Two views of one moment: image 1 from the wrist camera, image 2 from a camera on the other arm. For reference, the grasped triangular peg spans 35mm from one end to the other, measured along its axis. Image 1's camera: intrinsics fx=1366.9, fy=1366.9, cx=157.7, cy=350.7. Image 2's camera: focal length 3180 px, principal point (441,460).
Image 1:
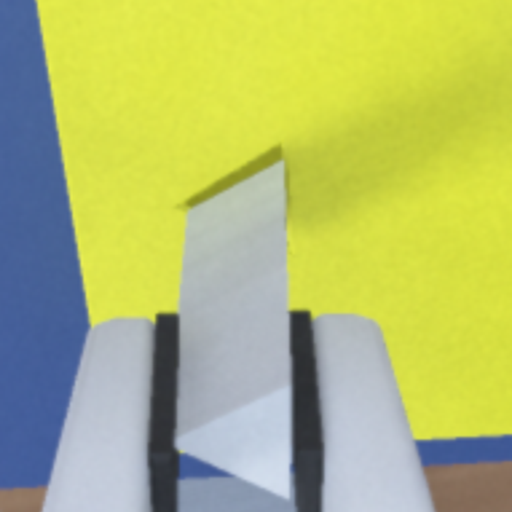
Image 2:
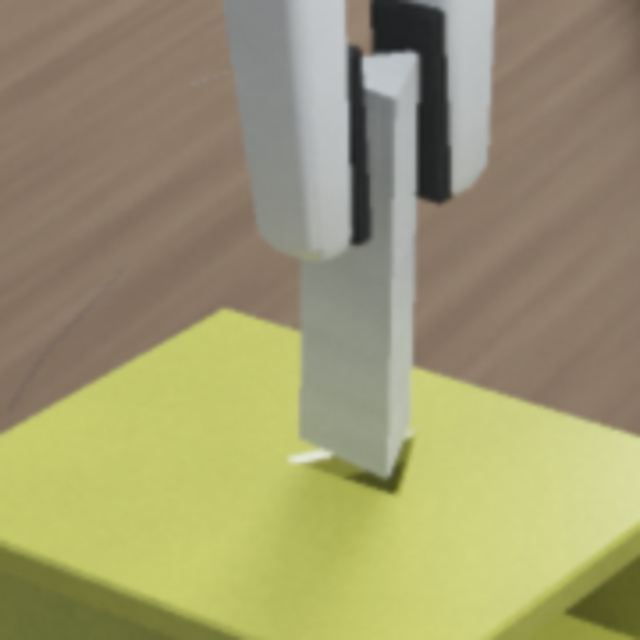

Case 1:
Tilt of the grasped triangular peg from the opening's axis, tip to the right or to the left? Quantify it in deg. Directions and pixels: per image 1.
right, 1°

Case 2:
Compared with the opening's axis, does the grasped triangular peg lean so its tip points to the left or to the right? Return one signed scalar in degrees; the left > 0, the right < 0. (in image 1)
-1

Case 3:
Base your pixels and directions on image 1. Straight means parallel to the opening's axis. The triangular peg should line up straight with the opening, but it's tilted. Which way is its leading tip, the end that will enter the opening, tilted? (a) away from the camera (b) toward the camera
a

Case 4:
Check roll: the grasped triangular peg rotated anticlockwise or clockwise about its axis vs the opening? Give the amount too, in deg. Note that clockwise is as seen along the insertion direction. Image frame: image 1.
clockwise, 3°

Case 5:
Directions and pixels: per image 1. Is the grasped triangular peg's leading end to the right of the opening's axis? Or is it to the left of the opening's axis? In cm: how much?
0.00 cm

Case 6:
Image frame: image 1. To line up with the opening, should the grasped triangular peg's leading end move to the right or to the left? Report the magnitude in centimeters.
0.00 cm
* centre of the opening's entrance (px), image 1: (250,201)
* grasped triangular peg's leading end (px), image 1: (251,210)
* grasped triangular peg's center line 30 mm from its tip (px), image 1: (248,402)
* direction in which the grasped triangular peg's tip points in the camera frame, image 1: [0.06, -0.55, 0.83]
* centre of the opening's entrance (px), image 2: (367,460)
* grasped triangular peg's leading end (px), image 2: (365,446)
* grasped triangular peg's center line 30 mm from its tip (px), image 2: (371,126)
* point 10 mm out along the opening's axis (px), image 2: (361,357)
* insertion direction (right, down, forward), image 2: [0.04, 0.88, 0.48]
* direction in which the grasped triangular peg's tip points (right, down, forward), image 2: [-0.03, 0.87, 0.50]
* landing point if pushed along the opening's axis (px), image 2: (366,460)
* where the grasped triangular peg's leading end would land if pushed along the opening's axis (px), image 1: (251,202)
